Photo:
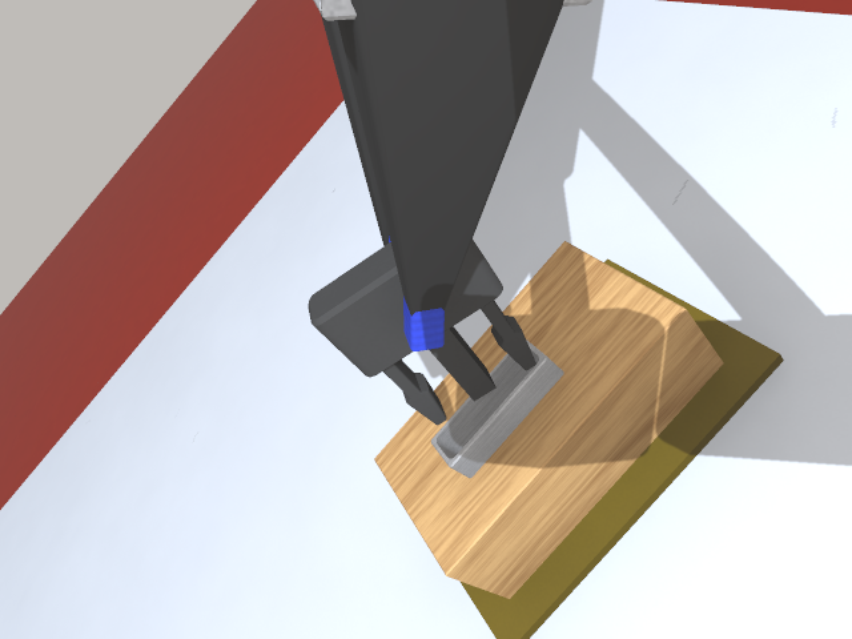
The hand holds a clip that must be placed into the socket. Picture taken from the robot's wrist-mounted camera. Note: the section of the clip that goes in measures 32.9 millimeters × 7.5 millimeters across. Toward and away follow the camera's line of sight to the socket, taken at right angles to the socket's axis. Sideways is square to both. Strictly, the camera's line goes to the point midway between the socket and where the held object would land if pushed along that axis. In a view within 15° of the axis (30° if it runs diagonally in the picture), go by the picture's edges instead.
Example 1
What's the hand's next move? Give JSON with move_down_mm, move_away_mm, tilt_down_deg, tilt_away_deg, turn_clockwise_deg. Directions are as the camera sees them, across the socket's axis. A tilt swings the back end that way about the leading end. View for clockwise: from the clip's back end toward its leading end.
{"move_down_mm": 2.3, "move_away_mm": -2.1, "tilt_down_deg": 9, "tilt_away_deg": 1, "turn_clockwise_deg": -14}
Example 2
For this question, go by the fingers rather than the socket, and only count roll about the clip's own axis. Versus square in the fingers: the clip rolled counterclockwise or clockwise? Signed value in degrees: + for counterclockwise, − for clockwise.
0
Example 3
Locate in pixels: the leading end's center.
(481, 385)
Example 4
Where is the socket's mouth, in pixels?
(486, 400)
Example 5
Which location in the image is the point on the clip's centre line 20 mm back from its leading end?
(443, 340)
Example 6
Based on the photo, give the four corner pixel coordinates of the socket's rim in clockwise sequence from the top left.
(521, 341), (541, 358), (450, 461), (434, 440)
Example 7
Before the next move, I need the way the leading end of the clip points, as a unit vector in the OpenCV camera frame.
[0.49, 0.59, 0.64]
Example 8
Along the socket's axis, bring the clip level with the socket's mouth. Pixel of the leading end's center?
(486, 389)
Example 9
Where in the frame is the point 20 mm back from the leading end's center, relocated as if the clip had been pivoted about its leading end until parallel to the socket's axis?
(434, 350)
